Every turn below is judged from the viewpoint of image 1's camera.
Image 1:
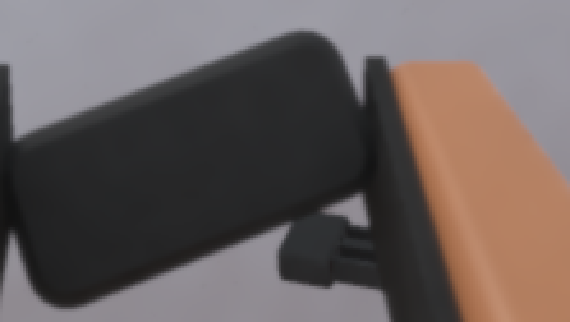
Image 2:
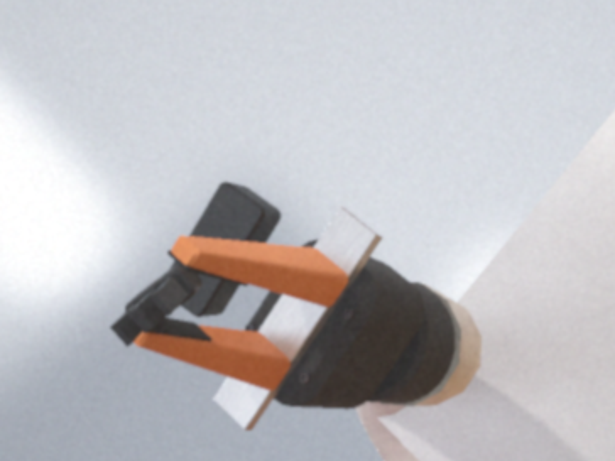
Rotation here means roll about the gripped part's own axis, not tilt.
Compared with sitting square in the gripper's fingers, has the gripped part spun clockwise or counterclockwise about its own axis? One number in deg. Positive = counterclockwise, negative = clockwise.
19.2

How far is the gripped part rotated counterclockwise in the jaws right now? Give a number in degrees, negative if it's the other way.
19.2

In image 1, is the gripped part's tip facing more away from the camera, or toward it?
away
